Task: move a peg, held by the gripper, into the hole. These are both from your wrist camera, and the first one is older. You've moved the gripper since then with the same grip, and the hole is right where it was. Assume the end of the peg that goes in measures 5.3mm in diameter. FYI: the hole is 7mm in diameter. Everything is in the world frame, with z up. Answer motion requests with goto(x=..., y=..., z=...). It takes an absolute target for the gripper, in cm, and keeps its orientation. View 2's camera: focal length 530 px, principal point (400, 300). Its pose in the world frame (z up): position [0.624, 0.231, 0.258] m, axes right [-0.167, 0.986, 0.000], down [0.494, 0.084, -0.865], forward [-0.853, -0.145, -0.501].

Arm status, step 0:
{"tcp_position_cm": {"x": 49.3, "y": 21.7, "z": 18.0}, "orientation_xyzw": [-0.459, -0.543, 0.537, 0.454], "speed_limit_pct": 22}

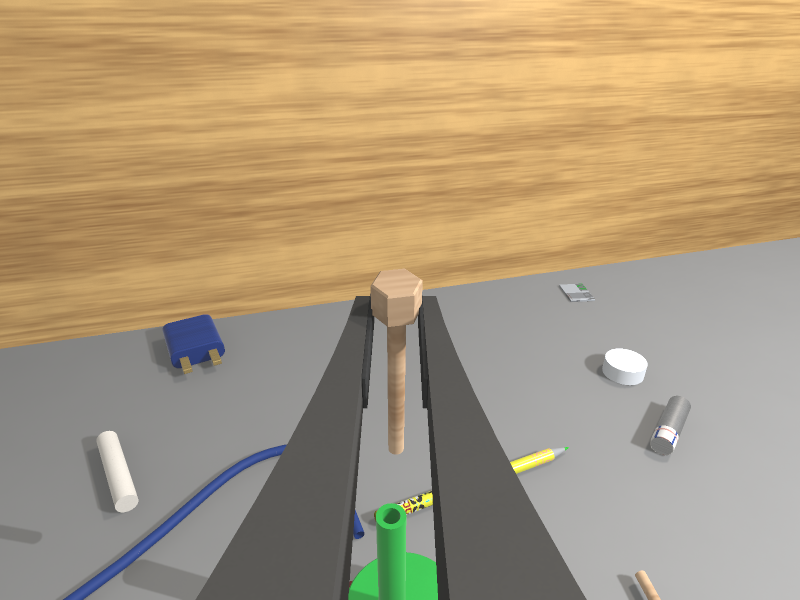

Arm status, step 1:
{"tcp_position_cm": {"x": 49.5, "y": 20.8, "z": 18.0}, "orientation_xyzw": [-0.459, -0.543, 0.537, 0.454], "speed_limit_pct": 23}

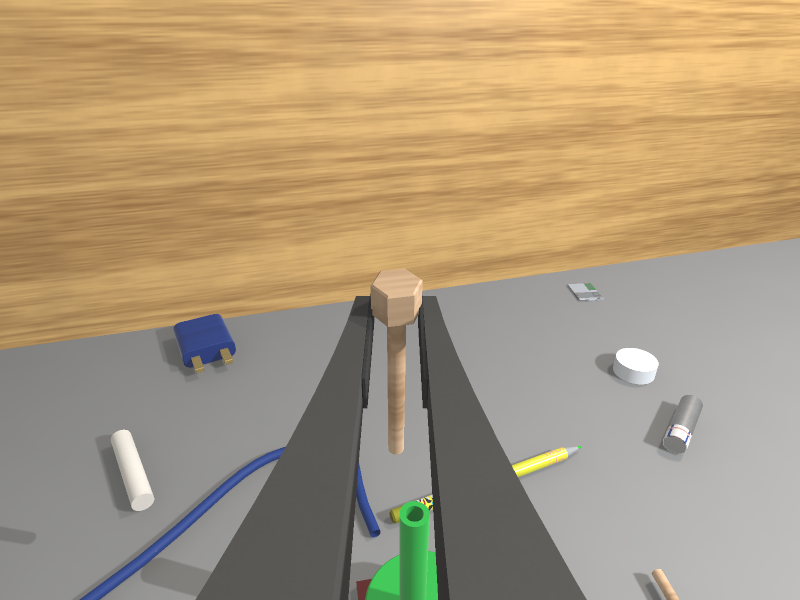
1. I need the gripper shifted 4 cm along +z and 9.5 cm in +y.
goto(x=49.5, y=30.3, z=22.0)
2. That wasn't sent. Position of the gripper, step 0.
{"x": 49.3, "y": 21.7, "z": 18.0}
